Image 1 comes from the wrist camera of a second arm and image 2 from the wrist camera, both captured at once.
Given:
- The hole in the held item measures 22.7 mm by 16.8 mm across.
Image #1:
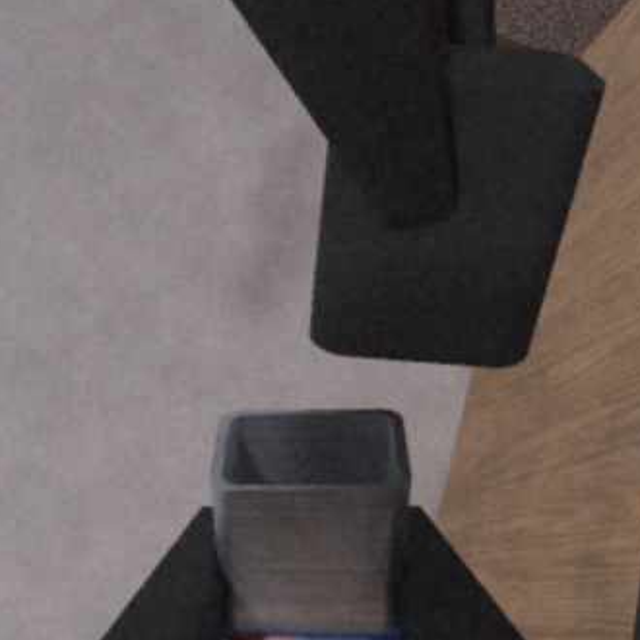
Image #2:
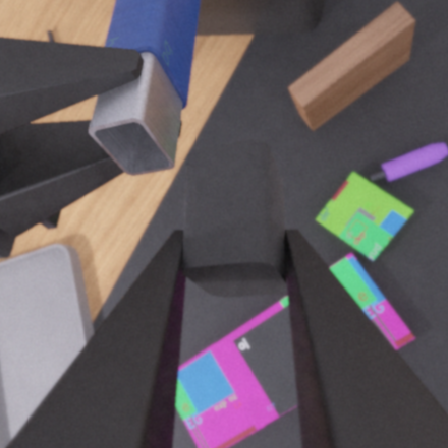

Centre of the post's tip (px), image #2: (133,149)
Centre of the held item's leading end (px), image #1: (414,324)
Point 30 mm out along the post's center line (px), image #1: (309,167)

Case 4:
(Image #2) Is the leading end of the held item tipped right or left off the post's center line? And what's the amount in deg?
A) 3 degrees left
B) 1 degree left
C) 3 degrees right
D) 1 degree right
A
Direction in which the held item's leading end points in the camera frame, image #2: [0.02, -0.93, 0.38]
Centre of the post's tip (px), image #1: (309,447)

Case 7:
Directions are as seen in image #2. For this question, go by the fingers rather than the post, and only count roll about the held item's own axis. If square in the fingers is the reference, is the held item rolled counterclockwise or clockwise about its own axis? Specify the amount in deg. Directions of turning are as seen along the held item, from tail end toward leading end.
16 degrees counterclockwise

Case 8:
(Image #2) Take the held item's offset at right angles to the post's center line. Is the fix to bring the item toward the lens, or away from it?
Toward the lens, 0.7 mm.

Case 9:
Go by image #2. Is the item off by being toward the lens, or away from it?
Away from the lens, 0.7 mm.
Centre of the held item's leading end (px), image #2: (237,171)
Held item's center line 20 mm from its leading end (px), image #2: (237,241)
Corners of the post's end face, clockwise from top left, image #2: (84,128), (139,116), (177,168), (128,176)

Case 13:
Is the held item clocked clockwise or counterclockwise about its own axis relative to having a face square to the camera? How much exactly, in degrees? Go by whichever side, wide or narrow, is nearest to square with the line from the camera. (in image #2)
16 degrees counterclockwise
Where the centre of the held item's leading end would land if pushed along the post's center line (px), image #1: (412,340)

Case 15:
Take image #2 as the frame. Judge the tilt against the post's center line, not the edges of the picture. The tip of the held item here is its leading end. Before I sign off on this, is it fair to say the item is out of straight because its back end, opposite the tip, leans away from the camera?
Yes

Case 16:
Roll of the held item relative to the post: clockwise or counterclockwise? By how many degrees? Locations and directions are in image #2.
2 degrees clockwise

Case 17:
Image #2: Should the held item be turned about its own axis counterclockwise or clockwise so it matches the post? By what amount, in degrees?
2 degrees counterclockwise

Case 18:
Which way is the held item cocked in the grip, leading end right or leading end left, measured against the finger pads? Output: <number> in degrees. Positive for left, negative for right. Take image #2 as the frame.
0
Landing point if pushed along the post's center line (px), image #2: (237,164)
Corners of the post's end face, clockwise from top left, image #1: (219,410), (401,408), (414,490), (207,490)
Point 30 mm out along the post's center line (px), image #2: (114,254)
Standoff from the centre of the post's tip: 2.3 mm
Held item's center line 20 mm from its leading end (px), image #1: (444,163)

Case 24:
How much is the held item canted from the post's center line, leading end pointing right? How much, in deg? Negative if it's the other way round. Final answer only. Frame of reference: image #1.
-5

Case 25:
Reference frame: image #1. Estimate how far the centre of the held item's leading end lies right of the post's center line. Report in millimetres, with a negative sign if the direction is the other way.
+11.6
